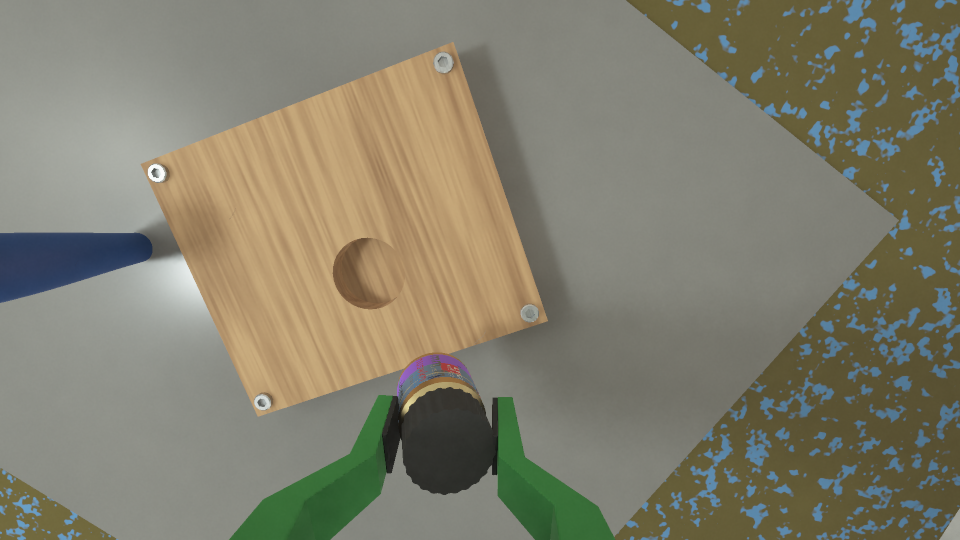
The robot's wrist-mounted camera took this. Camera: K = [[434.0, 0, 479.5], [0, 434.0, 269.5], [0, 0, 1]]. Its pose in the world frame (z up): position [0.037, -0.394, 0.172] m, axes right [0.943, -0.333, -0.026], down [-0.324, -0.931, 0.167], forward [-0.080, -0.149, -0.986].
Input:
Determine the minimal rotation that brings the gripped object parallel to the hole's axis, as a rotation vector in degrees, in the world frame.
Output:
[-5, -12, 0]
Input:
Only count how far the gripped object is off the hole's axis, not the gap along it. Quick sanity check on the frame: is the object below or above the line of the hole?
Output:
Below
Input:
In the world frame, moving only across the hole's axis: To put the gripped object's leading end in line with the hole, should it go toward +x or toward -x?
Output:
-x
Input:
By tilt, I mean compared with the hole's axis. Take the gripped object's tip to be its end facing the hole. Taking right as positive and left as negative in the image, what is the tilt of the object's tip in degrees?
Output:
-13.4°
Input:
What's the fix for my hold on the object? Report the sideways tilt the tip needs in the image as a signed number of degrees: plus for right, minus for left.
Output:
13.4°
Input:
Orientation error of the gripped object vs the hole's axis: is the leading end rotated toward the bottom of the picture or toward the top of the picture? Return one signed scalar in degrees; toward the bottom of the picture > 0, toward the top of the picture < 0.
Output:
-0.7
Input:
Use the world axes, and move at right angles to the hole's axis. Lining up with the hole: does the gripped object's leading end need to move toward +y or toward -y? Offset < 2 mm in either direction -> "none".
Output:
+y
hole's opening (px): (368, 274)
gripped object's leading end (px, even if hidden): (434, 385)
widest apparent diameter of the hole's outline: 74 px
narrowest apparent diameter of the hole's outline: 70 px
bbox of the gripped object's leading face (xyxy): [402, 356, 464, 413]
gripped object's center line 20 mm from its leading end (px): (441, 415)
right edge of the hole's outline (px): (404, 274)
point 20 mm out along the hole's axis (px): (351, 284)
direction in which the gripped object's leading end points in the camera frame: [-0.21, -0.18, 0.96]
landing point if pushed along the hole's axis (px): (441, 360)
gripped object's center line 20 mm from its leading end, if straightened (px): (425, 414)
